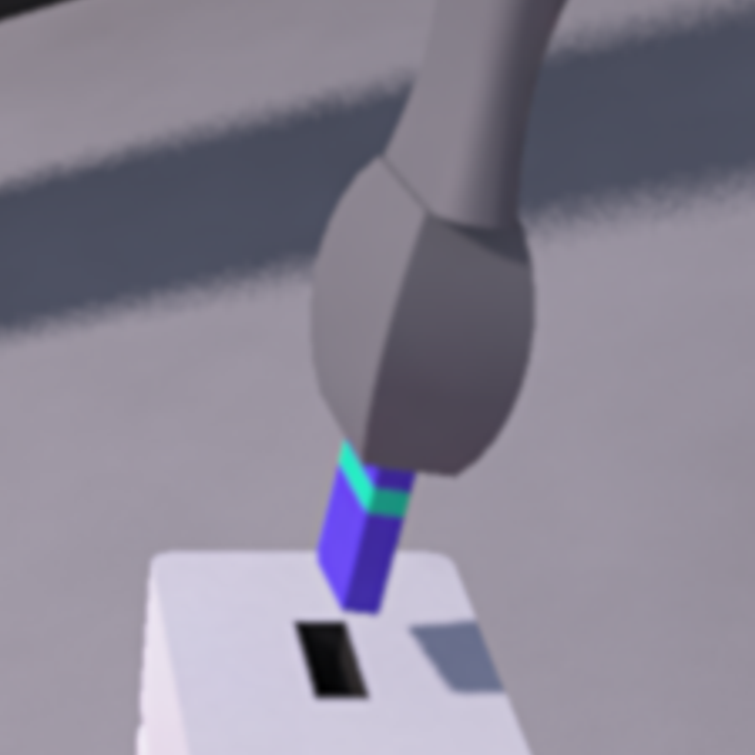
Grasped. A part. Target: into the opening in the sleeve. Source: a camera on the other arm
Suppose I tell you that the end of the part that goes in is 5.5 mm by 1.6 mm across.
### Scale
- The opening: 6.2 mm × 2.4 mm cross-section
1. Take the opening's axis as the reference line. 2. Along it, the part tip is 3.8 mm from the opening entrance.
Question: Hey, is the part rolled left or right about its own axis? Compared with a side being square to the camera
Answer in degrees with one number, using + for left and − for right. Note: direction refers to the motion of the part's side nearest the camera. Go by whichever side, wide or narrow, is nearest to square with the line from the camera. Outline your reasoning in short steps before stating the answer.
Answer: Across its leading end, its midline runs from (327, 585) to (364, 589)
Square to the camera, that would run from (327, 583) to (364, 592)
So it's rolled about 18° right
Answer: -18
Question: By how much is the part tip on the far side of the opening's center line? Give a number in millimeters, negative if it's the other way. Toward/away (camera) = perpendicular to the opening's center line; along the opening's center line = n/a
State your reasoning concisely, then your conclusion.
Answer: Leading end at (346, 587), opening at (330, 658)
Gap along the axis ≈ 3.8 mm
Pushed straight in, it lands at (336, 662)
Its miss has a component of 2.9 px closer to the camera
Scale that way ≈ 12.45 px/mm
Offset = 2.9 / 12.45 = 0.2 mm
Answer: -0.2
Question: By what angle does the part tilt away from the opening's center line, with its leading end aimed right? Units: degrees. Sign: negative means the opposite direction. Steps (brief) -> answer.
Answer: Leading end at (346, 587)
20 mm back along its center line: (462, 130)
If it were straight, that would be at (402, 145)
The difference has a component of 59.4 px right
At about 26.33 px/mm, that's 59.4 / 26.33 = 2.3 mm
Its back end leans asin(2.3 / 20) = 7° that way, so its leading end points left
Answer: -7
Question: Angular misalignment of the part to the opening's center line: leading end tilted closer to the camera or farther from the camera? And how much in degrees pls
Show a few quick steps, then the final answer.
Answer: If it were straight, the part would be seen about 59° from end-on
It's seen about 68° from end-on
Its back end leans 68 - 59 = 9° farther from the camera, so its leading end points closer to the camera
Answer: Closer, 9°
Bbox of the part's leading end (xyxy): [315, 559, 378, 617]
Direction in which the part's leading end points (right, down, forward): [-0.15, 0.90, 0.42]
